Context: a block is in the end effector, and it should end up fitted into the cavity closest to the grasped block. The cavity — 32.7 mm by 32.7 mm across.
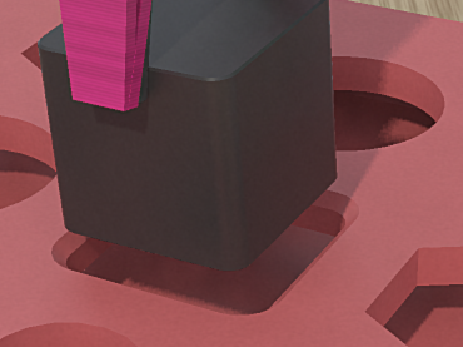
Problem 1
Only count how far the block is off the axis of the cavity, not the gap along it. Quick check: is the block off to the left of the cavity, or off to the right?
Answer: It's off to the left.
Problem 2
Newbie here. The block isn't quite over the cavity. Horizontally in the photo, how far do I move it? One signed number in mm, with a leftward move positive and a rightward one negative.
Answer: -0.6 mm
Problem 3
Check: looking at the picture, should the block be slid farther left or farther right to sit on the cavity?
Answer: Farther right
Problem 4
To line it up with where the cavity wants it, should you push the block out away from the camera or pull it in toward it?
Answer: Push out
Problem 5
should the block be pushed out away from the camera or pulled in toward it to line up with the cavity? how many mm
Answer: pushed out away from the camera, 1.0 mm
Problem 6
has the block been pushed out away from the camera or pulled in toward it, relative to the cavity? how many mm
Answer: pulled in toward the camera, 1.0 mm
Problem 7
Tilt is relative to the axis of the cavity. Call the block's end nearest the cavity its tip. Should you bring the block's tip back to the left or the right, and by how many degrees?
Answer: The left, 3°
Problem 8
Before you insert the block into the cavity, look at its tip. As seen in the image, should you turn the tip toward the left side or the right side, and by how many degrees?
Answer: The left side, 3 degrees
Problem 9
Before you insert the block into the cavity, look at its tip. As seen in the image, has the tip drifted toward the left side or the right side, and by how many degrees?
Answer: The right side, 3 degrees
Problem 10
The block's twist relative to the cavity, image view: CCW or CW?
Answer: CW
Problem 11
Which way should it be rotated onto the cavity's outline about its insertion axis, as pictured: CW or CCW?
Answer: CCW
